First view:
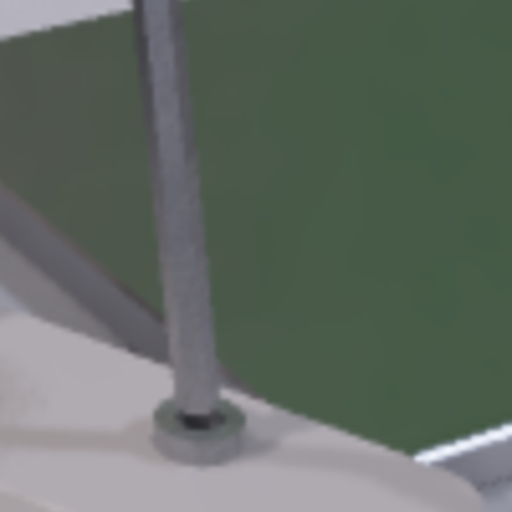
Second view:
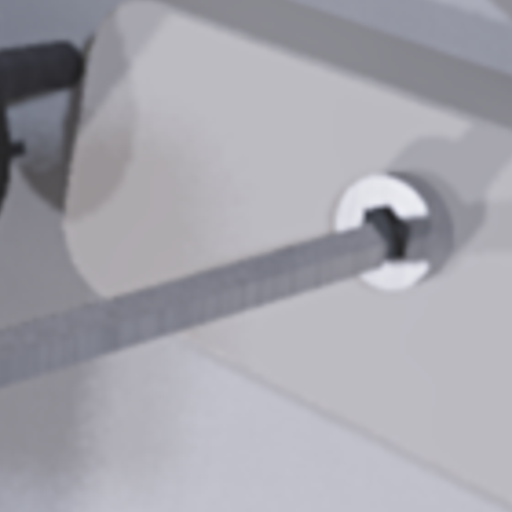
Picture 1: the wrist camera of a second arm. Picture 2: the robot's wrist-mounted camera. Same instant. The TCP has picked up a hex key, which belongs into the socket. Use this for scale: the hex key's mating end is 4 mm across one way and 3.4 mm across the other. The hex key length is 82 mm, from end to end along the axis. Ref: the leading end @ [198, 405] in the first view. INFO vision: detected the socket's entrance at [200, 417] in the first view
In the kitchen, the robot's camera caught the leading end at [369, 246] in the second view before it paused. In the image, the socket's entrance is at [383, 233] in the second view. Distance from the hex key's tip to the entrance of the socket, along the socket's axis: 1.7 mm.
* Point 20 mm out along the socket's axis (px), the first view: [220, 219]
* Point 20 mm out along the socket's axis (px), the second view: [210, 278]
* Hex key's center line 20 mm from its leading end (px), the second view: [161, 310]
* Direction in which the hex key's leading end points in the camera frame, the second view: [0.85, -0.16, 0.50]
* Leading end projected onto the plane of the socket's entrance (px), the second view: [382, 243]
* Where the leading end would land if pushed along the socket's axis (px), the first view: [196, 421]
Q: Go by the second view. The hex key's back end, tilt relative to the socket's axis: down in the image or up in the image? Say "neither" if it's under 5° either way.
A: neither
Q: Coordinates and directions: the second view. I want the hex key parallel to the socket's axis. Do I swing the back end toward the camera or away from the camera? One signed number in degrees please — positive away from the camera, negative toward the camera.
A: -10
